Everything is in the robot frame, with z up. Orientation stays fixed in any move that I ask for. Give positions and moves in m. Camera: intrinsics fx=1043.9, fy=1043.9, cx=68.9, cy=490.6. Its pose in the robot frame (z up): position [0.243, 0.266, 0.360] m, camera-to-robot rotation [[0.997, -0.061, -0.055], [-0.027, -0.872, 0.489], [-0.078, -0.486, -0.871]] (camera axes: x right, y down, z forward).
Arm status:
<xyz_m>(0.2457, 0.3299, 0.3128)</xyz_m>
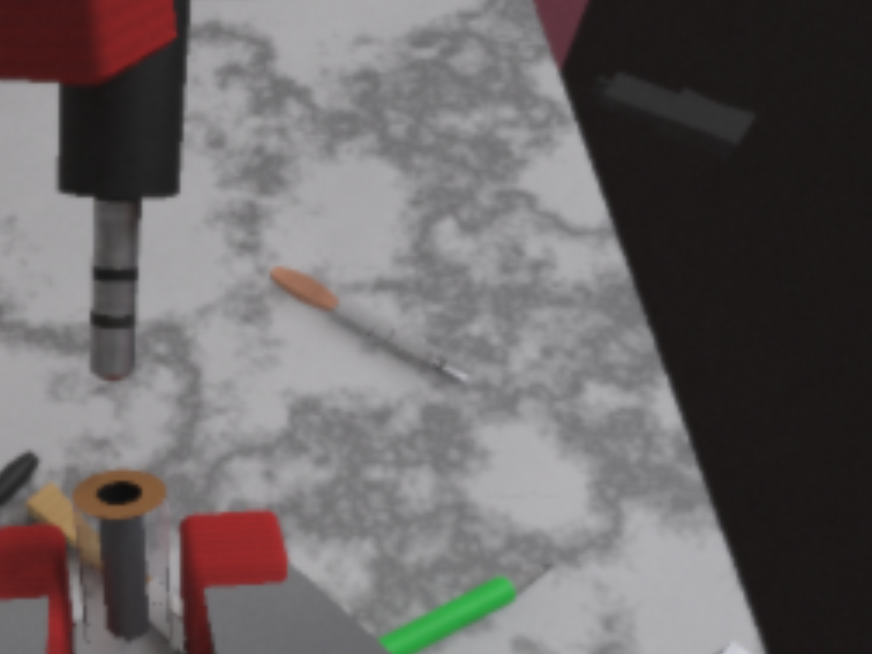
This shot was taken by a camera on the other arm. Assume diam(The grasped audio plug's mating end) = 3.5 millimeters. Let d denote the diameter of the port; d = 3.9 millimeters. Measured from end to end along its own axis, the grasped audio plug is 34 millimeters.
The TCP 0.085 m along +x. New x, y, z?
(0.3307, 0.3299, 0.3128)
